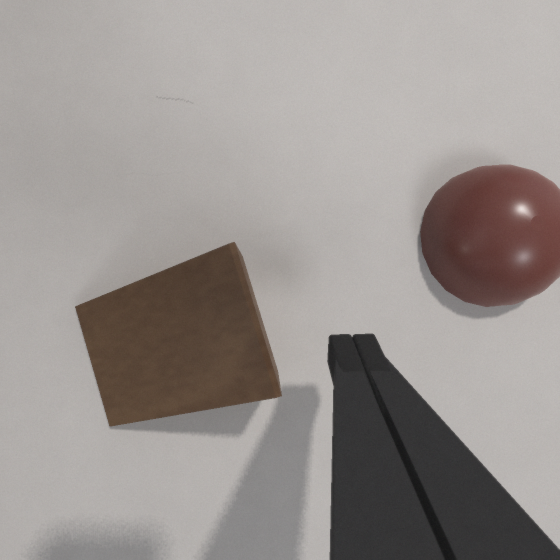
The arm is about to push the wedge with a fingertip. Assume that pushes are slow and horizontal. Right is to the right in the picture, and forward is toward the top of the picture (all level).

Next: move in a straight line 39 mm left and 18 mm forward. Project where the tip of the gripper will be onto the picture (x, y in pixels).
[236, 294]

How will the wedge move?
It slides, and turns counterclockwise by about 15° (seen from above).
